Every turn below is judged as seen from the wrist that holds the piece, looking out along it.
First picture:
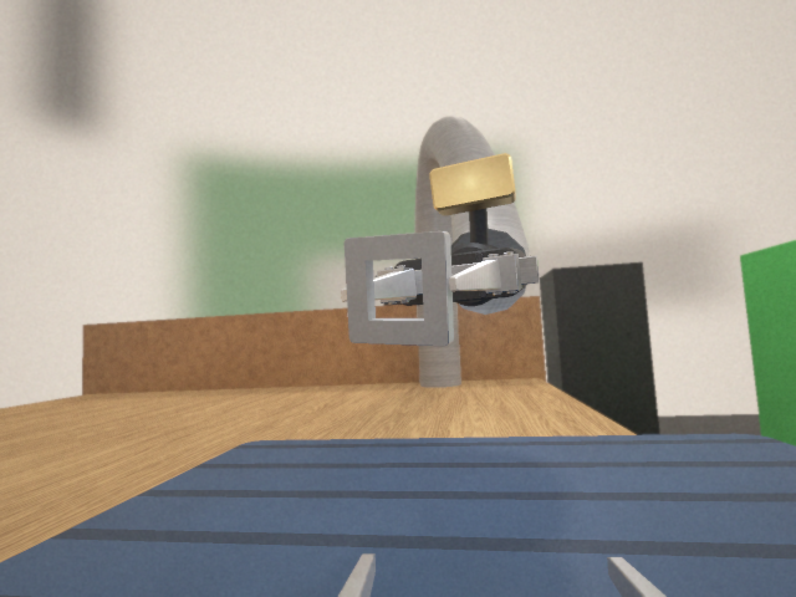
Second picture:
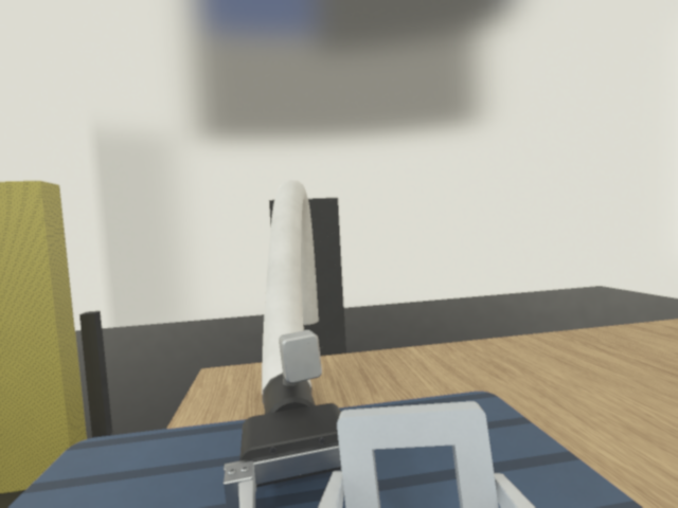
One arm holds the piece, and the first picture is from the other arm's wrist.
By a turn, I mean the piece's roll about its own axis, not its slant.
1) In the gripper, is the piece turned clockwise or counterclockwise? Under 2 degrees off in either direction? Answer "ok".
Counterclockwise
